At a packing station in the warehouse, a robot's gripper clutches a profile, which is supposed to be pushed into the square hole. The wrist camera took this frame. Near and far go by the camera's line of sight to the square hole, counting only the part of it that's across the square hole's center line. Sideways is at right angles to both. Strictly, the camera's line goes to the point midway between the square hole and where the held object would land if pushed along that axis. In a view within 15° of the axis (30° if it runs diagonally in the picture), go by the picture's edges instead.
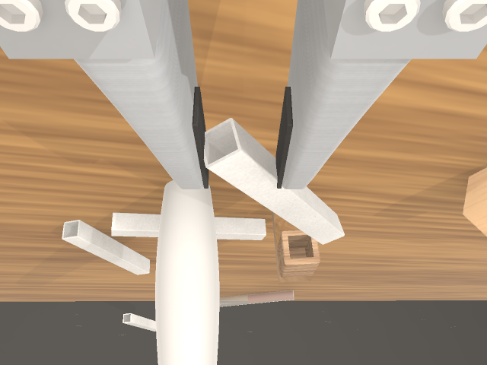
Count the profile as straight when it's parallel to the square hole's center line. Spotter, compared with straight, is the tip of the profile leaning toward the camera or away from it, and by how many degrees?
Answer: Away from the camera, 17.3°
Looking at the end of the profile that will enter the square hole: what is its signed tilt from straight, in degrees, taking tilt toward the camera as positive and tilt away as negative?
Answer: -17.3°
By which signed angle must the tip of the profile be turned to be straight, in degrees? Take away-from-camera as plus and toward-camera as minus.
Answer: -17.3°
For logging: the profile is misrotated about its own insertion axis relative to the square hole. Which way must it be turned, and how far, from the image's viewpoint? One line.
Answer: clockwise 10.9 degrees
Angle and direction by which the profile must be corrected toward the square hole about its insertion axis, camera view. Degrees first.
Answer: 10.9° clockwise
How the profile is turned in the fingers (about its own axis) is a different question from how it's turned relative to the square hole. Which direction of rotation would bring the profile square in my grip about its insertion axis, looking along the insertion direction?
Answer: Clockwise
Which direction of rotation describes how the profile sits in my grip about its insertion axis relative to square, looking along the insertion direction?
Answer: Counterclockwise
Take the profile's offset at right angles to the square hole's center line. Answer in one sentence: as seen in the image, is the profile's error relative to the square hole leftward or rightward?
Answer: Its error is rightward.
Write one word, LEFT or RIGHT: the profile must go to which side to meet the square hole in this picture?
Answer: LEFT
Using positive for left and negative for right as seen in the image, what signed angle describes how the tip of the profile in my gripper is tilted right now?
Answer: -23.3°
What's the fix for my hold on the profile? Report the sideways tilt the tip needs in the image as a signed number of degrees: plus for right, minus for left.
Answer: -23.3°
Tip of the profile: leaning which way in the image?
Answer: Right
